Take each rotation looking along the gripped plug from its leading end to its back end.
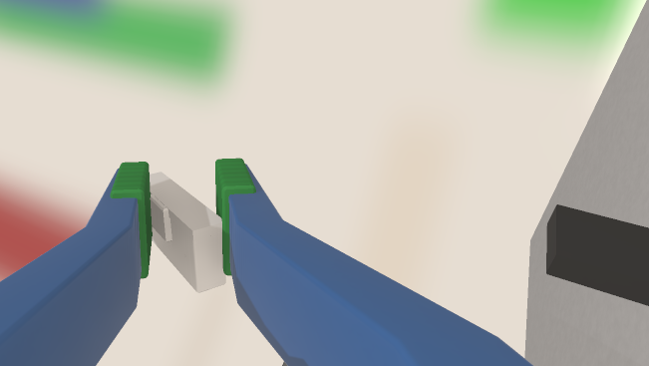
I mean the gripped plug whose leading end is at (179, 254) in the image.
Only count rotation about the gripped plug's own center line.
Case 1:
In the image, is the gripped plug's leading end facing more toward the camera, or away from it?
away
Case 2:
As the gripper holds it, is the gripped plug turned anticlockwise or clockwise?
clockwise
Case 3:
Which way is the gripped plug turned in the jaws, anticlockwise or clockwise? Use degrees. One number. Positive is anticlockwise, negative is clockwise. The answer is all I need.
-24
